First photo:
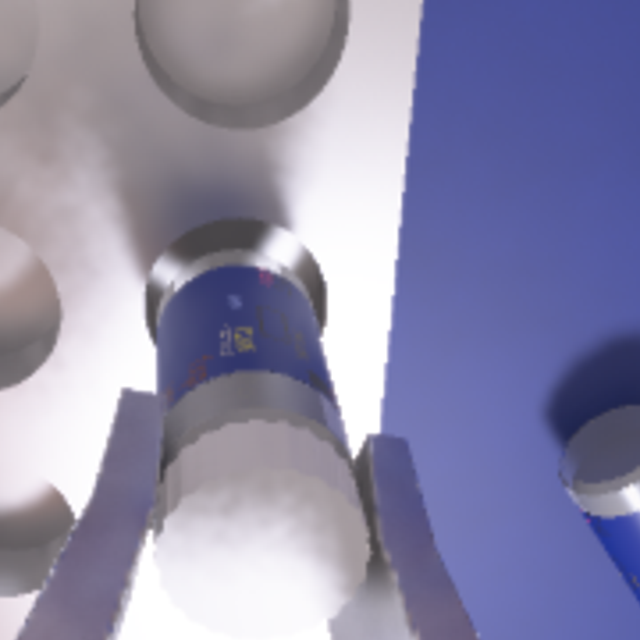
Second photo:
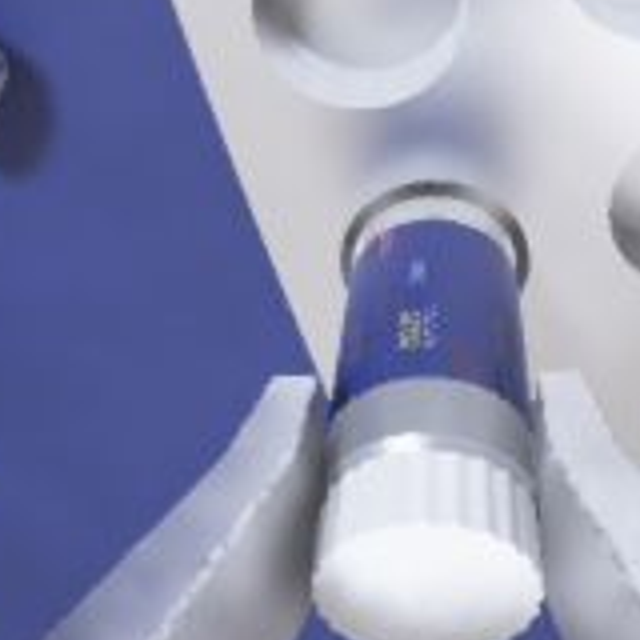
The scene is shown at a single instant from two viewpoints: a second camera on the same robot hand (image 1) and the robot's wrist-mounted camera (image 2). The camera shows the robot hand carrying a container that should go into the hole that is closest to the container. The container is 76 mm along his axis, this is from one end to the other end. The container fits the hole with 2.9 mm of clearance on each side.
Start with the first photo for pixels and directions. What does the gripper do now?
It's lined up and straight, so guide it straight in.
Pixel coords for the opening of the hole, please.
[237, 309]
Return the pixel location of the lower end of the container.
[235, 321]
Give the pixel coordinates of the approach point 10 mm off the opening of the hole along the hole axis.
[239, 330]
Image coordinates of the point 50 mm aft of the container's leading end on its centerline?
[250, 456]
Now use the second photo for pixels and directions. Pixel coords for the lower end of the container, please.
[434, 262]
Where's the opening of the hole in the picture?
[434, 264]
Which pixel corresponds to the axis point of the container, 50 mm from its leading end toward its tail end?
[430, 452]
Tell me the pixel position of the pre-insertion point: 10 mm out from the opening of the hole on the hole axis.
[434, 295]
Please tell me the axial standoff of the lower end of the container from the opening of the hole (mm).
1.9 mm
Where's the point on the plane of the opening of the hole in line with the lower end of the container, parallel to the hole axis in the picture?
[434, 257]
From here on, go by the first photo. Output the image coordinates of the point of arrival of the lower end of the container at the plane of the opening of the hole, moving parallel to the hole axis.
[235, 317]
